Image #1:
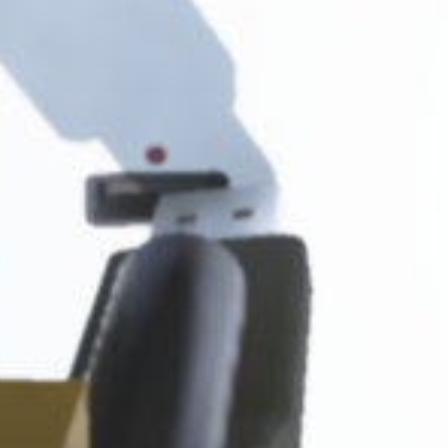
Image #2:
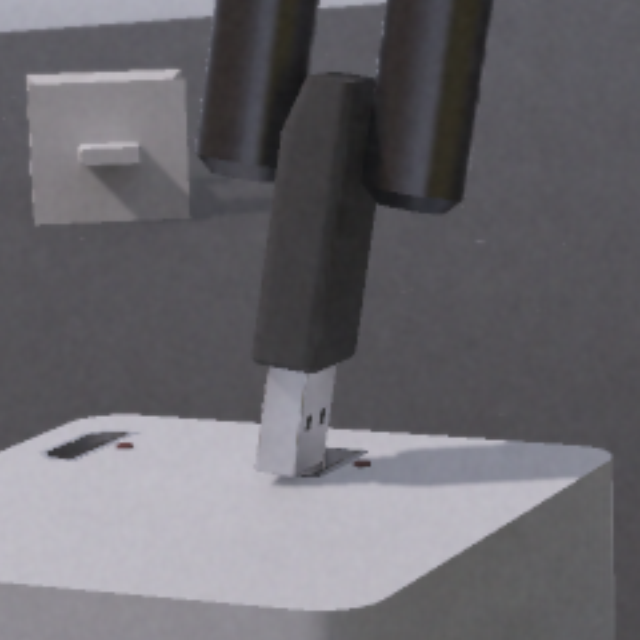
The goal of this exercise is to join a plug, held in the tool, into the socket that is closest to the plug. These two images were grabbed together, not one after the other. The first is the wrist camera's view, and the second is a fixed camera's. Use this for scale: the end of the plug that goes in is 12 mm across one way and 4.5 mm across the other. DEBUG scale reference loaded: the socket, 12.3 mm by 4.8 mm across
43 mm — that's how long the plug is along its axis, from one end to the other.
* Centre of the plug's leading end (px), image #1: (224, 208)
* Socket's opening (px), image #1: (157, 199)
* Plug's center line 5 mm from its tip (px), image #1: (219, 234)
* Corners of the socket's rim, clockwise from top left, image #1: (91, 179), (221, 177), (221, 218), (93, 221)
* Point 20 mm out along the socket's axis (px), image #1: (147, 341)
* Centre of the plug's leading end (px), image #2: (289, 466)
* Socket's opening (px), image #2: (319, 462)
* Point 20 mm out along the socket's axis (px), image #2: (313, 285)
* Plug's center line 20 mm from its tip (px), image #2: (313, 287)
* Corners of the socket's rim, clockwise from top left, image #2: (275, 472), (322, 449), (361, 451), (315, 475)
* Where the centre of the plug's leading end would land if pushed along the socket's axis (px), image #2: (289, 474)
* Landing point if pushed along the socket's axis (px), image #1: (224, 203)
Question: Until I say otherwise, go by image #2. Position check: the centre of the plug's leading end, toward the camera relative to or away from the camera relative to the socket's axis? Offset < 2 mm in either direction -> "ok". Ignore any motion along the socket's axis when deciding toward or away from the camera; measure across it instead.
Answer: Toward
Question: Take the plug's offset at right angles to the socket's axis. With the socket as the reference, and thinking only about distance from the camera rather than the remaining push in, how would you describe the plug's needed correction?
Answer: Further from the camera
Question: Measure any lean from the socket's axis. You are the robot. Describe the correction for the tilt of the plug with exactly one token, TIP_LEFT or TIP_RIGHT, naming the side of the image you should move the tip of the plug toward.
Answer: TIP_RIGHT
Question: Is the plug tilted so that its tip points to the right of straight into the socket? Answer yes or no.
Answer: no
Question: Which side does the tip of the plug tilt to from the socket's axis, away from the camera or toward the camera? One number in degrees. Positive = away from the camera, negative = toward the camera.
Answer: -1.8
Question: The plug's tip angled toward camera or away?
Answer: toward
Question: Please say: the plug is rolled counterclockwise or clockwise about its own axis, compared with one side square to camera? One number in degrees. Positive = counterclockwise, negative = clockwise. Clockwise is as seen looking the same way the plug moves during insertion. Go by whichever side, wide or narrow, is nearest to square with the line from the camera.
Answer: -15.3
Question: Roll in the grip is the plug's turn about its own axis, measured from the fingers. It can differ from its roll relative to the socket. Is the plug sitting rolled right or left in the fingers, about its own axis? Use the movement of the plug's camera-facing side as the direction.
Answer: Right
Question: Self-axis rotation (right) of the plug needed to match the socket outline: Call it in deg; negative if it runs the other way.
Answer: -8.7
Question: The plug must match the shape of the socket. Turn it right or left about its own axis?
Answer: Left
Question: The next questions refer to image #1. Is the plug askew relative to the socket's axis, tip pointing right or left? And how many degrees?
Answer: Right, 6.0 degrees
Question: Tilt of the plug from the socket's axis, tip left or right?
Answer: Right
